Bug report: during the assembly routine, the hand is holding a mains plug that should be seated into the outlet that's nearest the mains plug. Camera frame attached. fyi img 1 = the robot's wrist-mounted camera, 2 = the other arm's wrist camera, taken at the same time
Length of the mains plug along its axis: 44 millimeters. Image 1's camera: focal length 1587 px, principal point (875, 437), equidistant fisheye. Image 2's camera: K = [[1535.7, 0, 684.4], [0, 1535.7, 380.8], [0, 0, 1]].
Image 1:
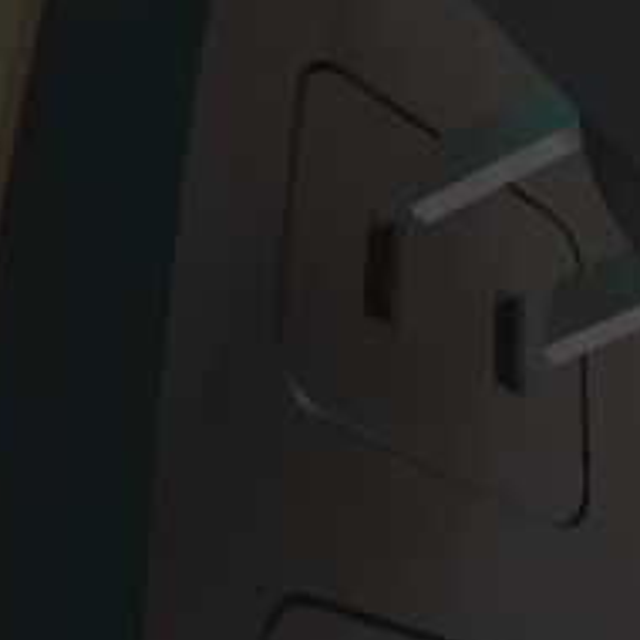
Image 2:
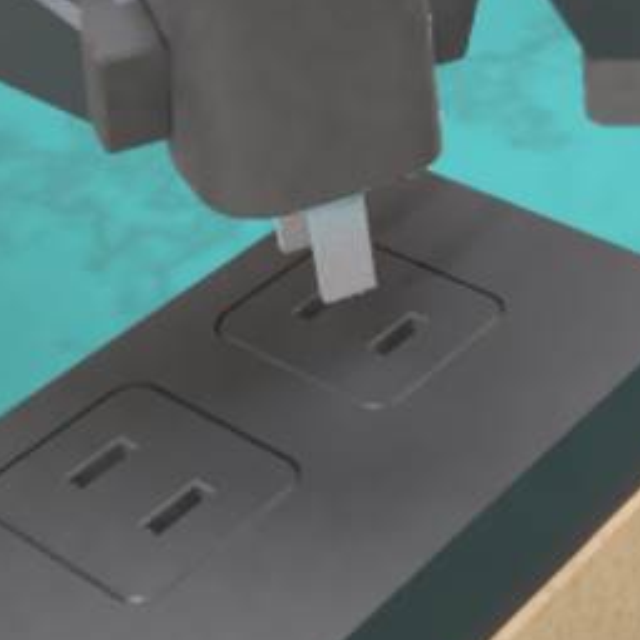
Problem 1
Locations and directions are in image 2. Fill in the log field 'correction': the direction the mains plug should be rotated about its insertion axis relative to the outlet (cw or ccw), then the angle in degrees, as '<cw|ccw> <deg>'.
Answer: ccw 21.1
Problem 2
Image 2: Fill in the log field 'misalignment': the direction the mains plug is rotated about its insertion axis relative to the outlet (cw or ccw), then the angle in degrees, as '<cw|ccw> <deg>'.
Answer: cw 21.1
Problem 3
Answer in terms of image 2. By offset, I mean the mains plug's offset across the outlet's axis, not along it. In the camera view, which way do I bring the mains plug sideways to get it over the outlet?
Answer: To the right
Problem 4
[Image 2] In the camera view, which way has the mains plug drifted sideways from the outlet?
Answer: To the left
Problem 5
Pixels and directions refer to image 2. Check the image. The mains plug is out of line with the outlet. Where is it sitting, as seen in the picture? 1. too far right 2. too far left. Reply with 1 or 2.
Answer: 2
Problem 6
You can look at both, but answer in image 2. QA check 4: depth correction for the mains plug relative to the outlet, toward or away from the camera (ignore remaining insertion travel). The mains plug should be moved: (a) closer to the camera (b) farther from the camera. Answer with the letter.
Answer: a
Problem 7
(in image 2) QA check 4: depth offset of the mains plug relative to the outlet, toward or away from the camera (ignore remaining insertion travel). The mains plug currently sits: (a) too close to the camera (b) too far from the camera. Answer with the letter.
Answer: b
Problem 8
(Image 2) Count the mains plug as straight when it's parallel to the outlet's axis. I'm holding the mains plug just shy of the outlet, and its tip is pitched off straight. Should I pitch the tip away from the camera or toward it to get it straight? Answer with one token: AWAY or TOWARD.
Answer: AWAY
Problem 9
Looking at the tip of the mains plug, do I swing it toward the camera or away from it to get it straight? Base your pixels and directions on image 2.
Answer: Away
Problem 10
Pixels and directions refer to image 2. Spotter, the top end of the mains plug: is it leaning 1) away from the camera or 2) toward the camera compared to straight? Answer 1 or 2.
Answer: 1
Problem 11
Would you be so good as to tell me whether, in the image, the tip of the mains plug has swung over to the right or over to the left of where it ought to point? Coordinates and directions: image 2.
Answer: It has swung 3.7° over to the left.
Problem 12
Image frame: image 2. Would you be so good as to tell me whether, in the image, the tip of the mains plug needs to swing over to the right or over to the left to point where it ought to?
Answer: It needs to swing 3.7° over to the right.
